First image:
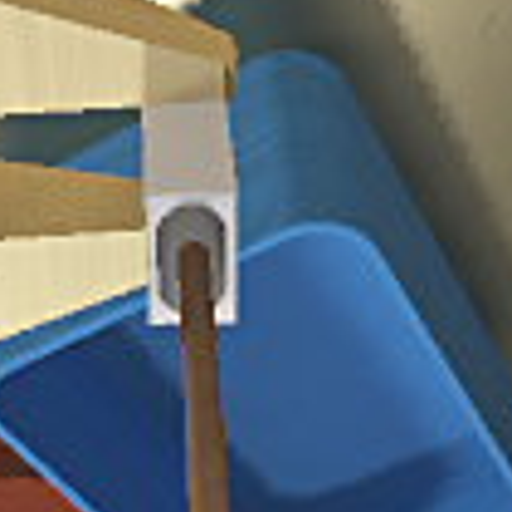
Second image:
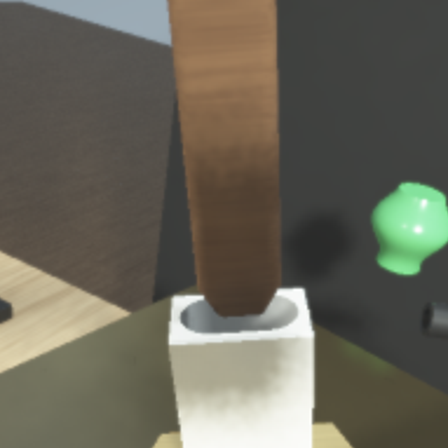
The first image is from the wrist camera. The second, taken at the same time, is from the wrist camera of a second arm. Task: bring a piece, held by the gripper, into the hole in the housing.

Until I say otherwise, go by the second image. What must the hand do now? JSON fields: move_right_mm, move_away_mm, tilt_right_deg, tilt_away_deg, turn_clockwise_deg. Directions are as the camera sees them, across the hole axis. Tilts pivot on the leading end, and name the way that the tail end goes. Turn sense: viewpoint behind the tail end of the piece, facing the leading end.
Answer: {"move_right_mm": -0.3, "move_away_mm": -0.2, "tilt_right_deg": 0, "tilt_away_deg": 0, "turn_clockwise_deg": 0}
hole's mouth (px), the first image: (191, 261)
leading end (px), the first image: (193, 264)
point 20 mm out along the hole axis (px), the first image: (198, 350)
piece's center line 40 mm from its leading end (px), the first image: (206, 459)
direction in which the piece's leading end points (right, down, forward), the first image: [-0.04, -0.69, 0.72]
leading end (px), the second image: (241, 311)
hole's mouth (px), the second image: (239, 313)
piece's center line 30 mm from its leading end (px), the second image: (226, 74)
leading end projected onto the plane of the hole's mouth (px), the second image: (241, 312)
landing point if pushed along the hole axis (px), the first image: (193, 263)
